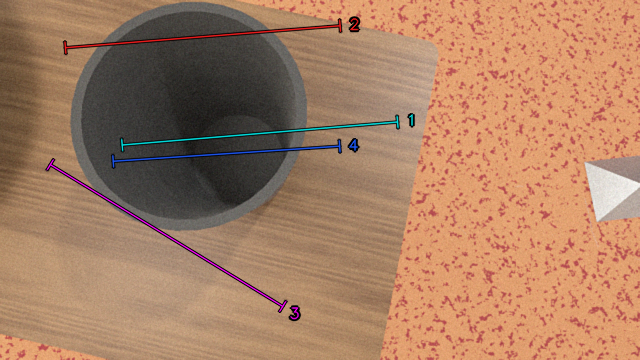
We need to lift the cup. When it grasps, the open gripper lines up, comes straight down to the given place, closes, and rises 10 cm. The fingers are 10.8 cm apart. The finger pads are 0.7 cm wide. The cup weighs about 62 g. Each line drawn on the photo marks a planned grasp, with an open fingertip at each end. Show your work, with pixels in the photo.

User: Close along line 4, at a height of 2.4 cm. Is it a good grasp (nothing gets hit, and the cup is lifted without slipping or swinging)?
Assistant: Open fingertips: (113, 161) and (339, 146)
Way in: clear.
The fingers overlap it by 6.2 cm from their tips.
Width at the pads: 7.4 cm
Once gripped, the pads press on it head-on.
Weight: about 62 g
Center of mass: (221, 143), 0.2 cm horizontally from the middle of where it's gripped
The pads can hold that.
Answer: Yes.
